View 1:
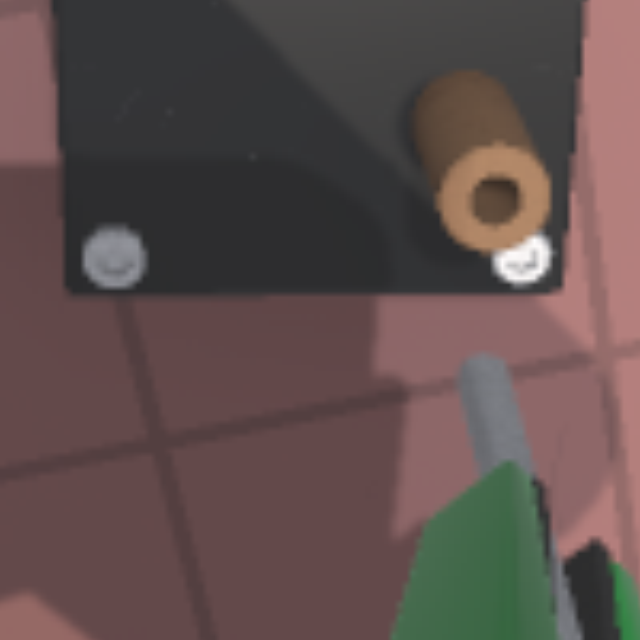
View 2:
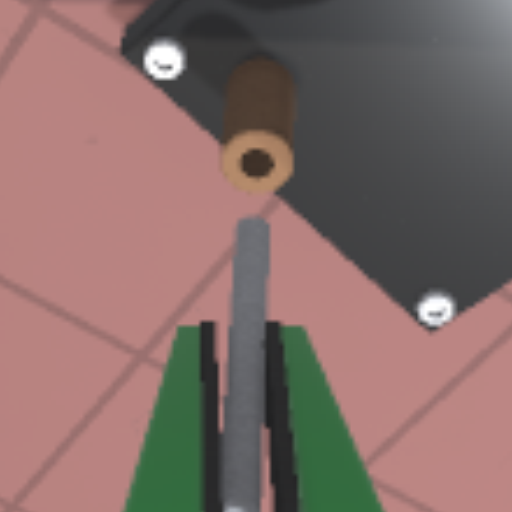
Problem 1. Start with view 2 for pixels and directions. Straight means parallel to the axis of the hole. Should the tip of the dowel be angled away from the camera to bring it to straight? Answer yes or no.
no
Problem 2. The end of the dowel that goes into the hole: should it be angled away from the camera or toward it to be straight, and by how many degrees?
Toward the camera, 2°
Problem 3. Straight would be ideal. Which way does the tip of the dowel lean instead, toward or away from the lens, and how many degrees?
Away from the lens, 2°
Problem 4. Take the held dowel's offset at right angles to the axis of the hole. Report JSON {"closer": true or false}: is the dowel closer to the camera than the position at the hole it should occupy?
{"closer": true}
